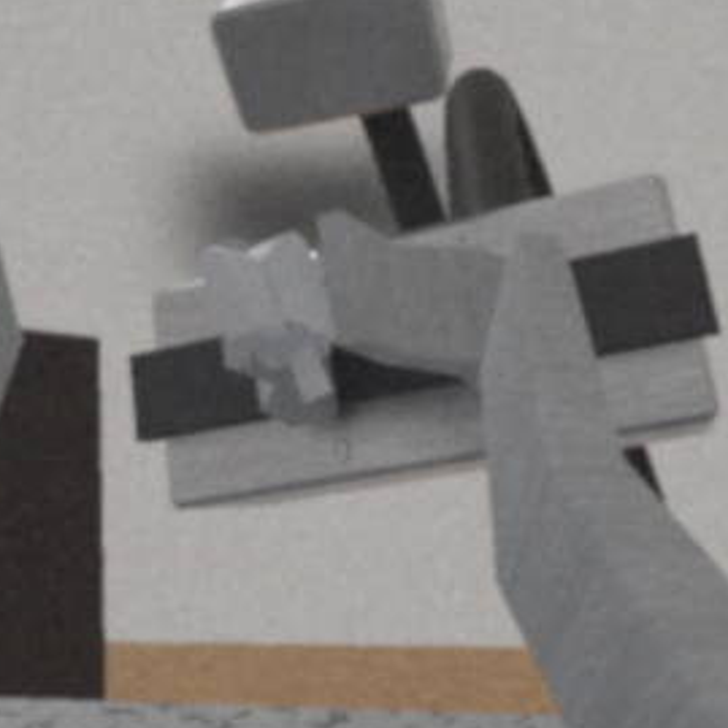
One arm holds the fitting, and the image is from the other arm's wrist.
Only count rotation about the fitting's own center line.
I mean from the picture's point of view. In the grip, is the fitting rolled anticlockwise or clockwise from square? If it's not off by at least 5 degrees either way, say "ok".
anticlockwise
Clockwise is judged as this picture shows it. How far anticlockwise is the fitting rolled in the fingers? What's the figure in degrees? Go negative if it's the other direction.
+12.9
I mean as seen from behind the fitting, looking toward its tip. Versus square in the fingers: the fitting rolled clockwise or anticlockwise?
clockwise
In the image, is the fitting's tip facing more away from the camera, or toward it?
toward
